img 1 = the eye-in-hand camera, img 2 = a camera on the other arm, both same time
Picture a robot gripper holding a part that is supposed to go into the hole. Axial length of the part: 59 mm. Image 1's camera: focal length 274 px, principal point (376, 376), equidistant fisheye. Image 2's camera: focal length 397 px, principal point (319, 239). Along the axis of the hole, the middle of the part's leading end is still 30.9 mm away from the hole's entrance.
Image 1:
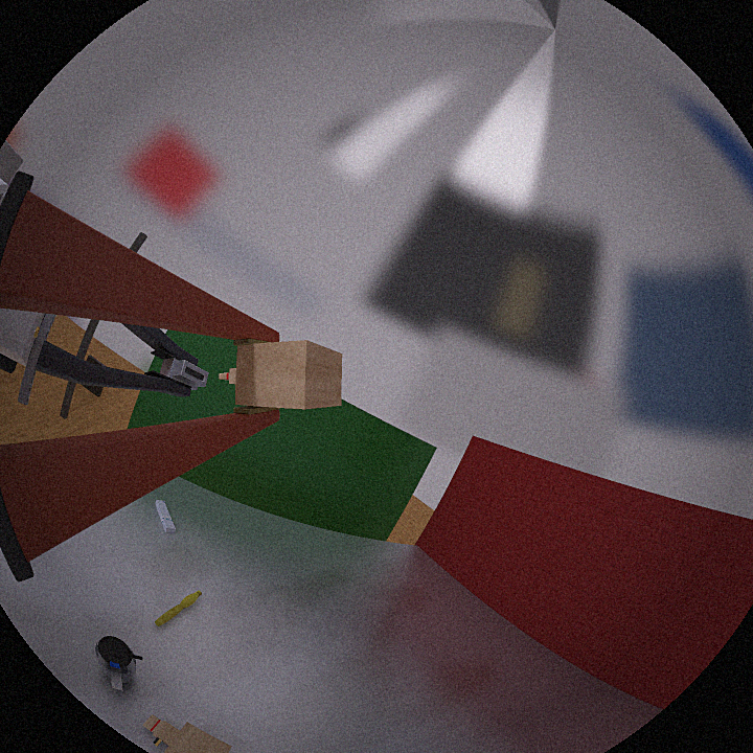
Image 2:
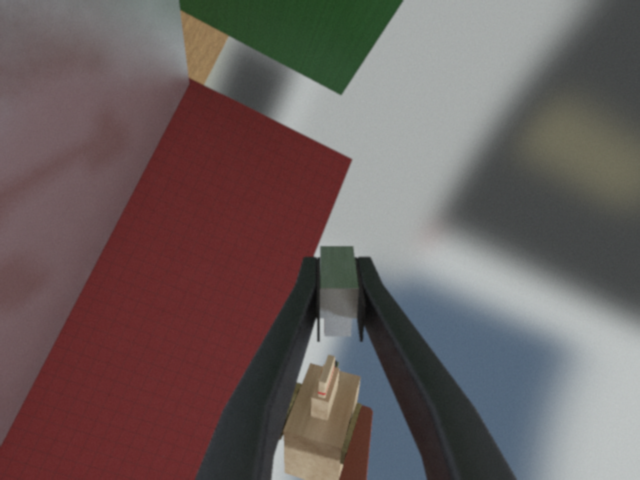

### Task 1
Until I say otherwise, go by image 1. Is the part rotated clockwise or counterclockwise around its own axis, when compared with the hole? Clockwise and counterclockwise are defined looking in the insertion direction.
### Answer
Counterclockwise
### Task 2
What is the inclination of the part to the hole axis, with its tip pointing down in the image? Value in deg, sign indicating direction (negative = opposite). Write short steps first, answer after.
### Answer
Tip at (228, 377)
50 mm back along its center line: (307, 377)
If it were straight, that would be at (308, 373)
The difference has a component of 3.8 px down in the image
At about 2.22 px/mm, that's 3.8 / 2.22 = 1.7 mm
Its back end leans asin(1.7 / 50) = 2° that way, so its tip points up in the image
Final answer: -2
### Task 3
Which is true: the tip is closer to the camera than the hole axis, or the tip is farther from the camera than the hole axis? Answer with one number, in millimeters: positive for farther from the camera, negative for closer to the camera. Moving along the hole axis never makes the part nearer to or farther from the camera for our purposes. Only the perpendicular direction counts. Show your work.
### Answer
Image 1: tip at (228, 377), hole at (195, 373)
Image 2: tip at (327, 368), hole at (336, 315)
Let g be the gap along the axis, d the offset away from image 1's camera, and s the offset downward in image 1
s ≈ 3.0 mm
In image 1 it looks 18.4 mm out along the axis: 0.63 g + 0.78 d - 0.01 s = 18.4
In image 2 it looks 22.2 mm out along the axis: 0.72 g - 0.66 d - 0.23 s = 22.2
Solving: g = 30.7 mm, d = -1.2 mm
Final answer: -1.2
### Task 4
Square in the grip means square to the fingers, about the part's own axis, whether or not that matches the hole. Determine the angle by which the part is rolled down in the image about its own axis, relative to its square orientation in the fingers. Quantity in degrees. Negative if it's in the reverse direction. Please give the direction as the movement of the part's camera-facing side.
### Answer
-3
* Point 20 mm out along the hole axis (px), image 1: (216, 372)
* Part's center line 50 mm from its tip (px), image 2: (322, 434)
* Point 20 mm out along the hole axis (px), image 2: (335, 350)
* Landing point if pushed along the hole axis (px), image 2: (327, 315)
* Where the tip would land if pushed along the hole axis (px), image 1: (194, 378)
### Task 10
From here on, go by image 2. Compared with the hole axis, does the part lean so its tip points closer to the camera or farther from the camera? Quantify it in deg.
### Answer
0°
